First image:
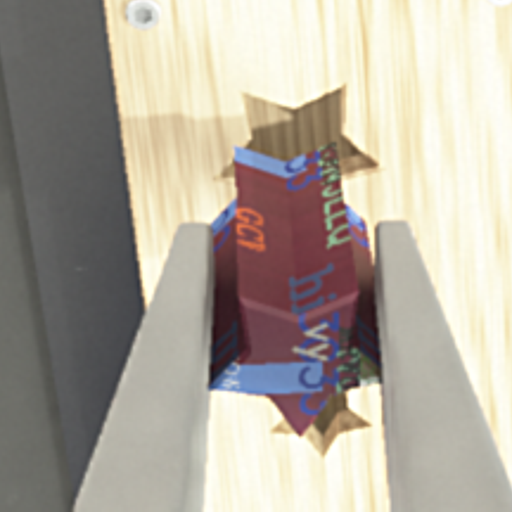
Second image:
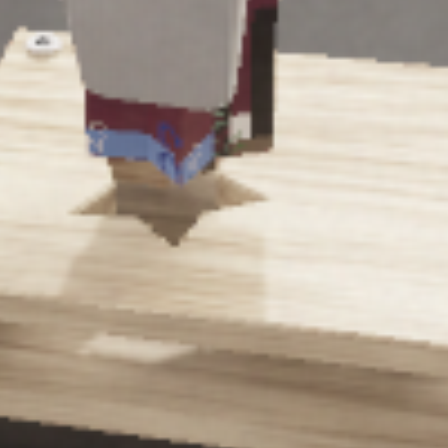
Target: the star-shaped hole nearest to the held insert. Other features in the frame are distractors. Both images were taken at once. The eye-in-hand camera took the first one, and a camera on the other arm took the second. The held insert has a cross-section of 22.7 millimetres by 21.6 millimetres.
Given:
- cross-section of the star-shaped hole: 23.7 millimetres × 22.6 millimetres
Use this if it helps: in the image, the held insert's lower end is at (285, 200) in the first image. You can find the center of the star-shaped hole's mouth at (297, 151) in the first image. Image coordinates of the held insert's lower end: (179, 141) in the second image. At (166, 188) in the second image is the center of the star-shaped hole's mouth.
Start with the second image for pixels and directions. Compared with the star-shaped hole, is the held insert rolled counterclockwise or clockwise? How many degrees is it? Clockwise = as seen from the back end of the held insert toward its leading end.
clockwise, 4 deg
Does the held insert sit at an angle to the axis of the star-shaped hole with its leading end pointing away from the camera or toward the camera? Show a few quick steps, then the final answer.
If it were straight, the held insert would be seen about 57° from end-on
It's seen about 60° from end-on
Its back end leans 60 - 57 = 3° away from the camera, so its leading end points toward the camera
Answer: toward
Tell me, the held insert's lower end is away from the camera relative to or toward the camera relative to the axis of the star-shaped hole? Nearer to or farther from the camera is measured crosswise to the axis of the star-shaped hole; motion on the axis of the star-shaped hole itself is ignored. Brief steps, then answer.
The second image: leading end at (179, 141), star-shaped hole at (166, 188)
The first image: leading end at (285, 200), star-shaped hole at (297, 151)
Let g be the gap along the axis, d the offset away from the second image's camera, and s the offset to the right in the second image
s ≈ 1.7 mm
In the second image it looks 5.7 mm out along the axis: 0.83 g + 0.56 d = 5.7
In the first image it looks -1.7 mm across the axis (right is positive): 0.96 d + 0.29 s = -1.7
Solving: g = 8.4 mm, d = -2.3 mm
Answer: toward
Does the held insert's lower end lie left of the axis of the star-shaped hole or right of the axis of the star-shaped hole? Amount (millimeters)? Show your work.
Leading end at (179, 141), star-shaped hole at (166, 188)
Gap along the axis ≈ 8.5 mm
Pushed straight in, it lands at (180, 198)
Its miss has a component of 13.2 px right
Scale that way ≈ 7.93 px/mm
Offset = 13.2 / 7.93 = 1.7 mm
Answer: right, 1.7 mm
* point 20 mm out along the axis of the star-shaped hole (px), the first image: (298, 238)
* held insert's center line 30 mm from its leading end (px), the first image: (298, 351)
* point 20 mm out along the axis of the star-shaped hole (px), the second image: (163, 50)
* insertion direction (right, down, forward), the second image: [0.06, 0.77, 0.64]
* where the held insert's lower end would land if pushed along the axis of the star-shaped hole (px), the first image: (285, 164)
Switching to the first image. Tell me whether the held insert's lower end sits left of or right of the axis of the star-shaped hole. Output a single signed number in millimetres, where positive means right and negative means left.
-1.7
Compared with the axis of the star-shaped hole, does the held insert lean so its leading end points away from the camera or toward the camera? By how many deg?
0 deg
